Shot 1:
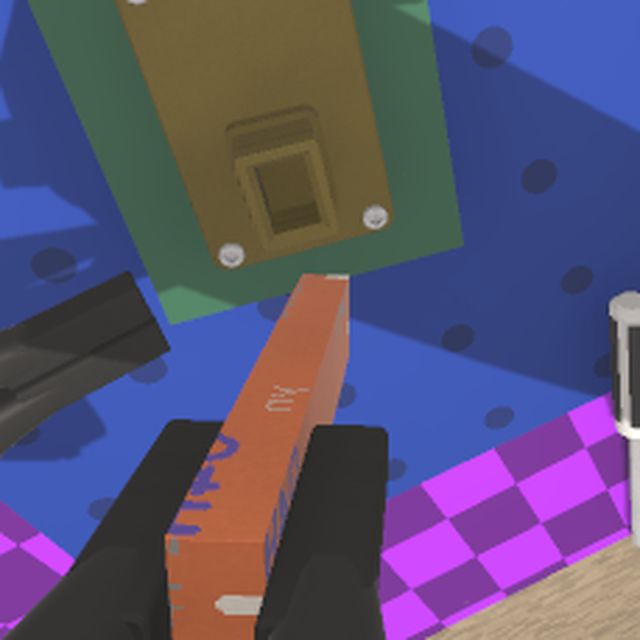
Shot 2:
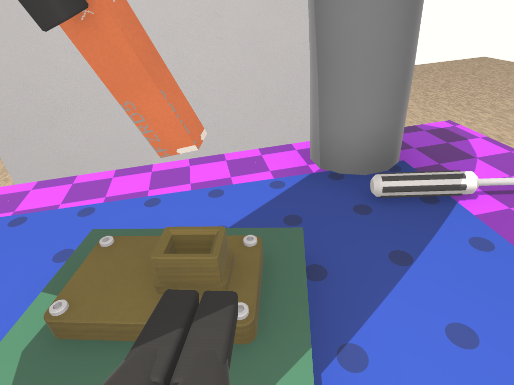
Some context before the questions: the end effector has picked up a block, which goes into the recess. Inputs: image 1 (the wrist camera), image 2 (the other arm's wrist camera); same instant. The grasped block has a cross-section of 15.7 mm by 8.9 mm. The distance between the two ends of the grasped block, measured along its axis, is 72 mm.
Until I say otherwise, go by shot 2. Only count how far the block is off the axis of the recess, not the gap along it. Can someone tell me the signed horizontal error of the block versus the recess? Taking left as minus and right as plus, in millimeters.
+5.3 mm
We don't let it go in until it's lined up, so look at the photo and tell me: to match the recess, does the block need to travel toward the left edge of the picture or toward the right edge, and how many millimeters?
Toward the left edge, 5.3 mm
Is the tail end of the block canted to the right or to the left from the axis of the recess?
Left
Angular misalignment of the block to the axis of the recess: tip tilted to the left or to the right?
Right
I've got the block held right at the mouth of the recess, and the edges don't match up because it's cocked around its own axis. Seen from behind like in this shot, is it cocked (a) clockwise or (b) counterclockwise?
a
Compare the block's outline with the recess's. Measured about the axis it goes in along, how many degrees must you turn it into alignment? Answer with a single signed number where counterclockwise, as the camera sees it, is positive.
+12 degrees
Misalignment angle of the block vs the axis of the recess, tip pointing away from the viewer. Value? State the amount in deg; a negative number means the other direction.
4
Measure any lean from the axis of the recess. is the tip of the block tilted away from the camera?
yes
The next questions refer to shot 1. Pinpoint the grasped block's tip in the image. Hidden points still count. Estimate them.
(326, 314)
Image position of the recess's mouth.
(289, 199)
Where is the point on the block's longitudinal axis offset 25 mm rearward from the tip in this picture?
(304, 374)
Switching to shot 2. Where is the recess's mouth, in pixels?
(189, 240)
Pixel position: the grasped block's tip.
(184, 145)
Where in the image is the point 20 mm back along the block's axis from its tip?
(148, 94)
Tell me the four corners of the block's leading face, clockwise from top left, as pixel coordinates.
(171, 142), (207, 133), (198, 150), (160, 158)
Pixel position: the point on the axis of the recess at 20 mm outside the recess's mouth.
(179, 198)
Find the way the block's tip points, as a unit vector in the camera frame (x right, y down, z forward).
[0.39, 0.69, 0.62]
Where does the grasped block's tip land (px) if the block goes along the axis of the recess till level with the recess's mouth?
(202, 236)
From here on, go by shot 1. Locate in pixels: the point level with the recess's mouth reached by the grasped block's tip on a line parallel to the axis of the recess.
(305, 213)
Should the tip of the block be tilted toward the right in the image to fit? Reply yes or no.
no
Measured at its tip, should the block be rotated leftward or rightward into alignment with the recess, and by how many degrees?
Leftward, 12°
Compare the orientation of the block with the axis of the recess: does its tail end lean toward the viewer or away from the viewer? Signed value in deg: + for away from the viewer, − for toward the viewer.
-18
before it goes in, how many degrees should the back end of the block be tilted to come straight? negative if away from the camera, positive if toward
-18°
